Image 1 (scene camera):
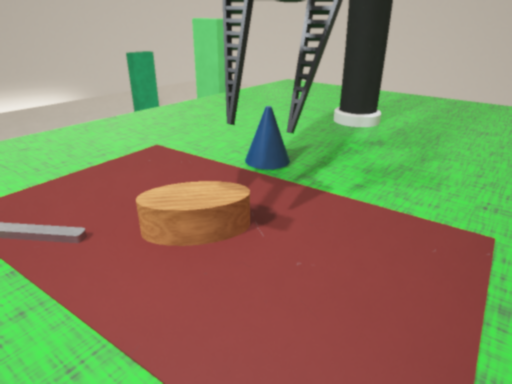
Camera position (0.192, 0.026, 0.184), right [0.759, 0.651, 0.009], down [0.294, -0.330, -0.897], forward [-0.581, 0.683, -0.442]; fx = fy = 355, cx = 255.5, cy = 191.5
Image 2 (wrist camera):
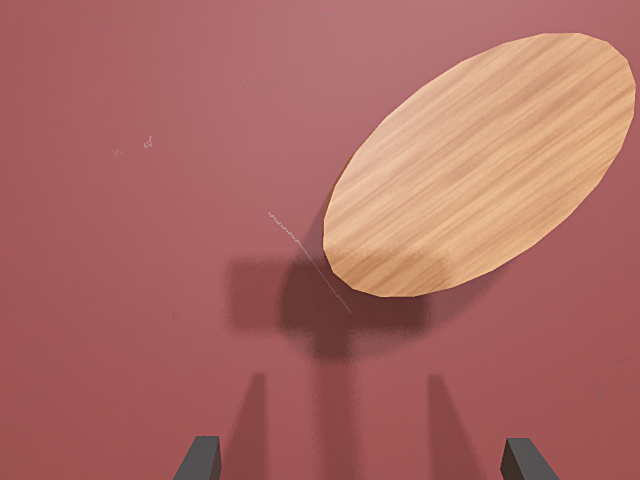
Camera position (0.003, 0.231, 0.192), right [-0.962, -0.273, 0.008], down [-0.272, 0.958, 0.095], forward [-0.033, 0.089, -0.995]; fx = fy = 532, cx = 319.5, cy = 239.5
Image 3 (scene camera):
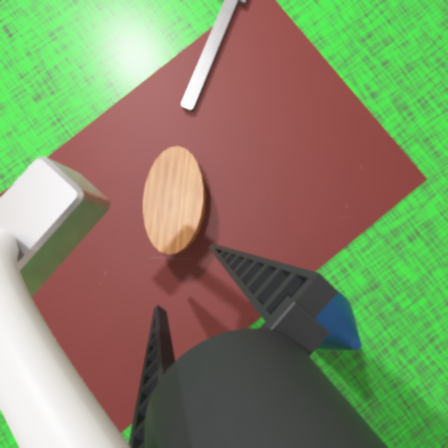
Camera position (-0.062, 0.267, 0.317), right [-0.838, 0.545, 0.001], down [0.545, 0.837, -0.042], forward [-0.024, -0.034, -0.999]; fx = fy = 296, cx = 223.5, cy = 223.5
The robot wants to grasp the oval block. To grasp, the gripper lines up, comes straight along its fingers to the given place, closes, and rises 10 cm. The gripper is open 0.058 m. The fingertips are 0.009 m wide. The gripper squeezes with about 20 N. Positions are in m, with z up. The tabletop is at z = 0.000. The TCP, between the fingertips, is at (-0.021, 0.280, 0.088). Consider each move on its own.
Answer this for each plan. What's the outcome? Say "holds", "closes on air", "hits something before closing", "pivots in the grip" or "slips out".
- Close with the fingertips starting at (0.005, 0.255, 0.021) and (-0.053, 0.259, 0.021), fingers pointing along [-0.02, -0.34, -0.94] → slips out
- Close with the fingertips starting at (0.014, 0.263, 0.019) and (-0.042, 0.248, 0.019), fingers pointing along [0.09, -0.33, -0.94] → hits something before closing
